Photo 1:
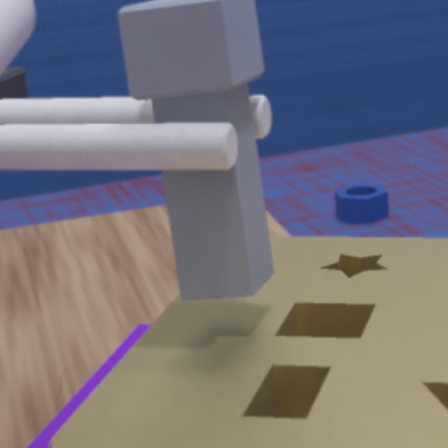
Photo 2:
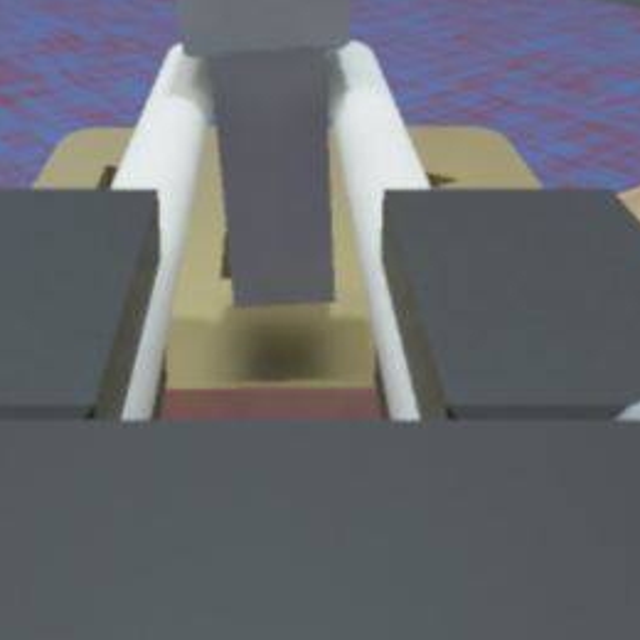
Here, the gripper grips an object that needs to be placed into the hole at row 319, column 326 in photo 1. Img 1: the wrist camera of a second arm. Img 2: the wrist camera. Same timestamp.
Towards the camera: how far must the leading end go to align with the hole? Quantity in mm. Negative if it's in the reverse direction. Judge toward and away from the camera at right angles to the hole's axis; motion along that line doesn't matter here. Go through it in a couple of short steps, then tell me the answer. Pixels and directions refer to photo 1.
Photo 1: leading end at (228, 286), hole at (326, 319)
Photo 2: leading end at (283, 274), hole at (269, 254)
Let g be the gap along the axis, d the offset away from photo 1's camera, and s the offset to the right in photo 1
s ≈ -19.8 mm
In photo 1 it looks 8.1 mm out along the axis: 0.92 g + 0.38 d + 0.02 s = 8.1
In photo 2 it looks 2.3 mm across the axis (right is positive): -0.96 d - 0.29 s = 2.3
Solving: g = 7.8 mm, d = 3.6 mm
Answer: 3.6
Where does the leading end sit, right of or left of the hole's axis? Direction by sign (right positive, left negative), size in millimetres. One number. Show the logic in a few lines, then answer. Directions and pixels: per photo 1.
Leading end at (228, 286), hole at (326, 319)
Gap along the axis ≈ 7.6 mm
Pushed straight in, it lands at (231, 321)
Its miss has a component of 94.8 px left
Scale that way ≈ 4.8 px/mm
Offset = 94.8 / 4.8 = 19.8 mm
Answer: -19.8
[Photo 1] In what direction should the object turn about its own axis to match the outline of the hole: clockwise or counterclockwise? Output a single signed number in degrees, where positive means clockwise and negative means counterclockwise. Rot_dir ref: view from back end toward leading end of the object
-1
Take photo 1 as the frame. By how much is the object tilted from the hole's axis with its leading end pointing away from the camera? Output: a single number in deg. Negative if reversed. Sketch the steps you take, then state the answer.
If it were straight, the object would be seen about 69° from end-on
It's seen about 75° from end-on
Its back end leans 75 - 69 = 6° farther from the camera, so its leading end points closer to the camera
Answer: -6
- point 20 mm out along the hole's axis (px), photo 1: (320, 226)
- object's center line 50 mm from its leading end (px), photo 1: (194, 50)
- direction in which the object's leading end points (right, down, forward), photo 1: [0.14, 0.99, 0.06]
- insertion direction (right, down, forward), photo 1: [0.07, 0.99, 0.14]
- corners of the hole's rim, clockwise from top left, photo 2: (224, 232), (314, 231), (320, 279), (219, 280)
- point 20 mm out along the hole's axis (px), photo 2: (269, 155)
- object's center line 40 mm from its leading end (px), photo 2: (267, 42)
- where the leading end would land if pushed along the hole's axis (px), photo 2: (283, 315)
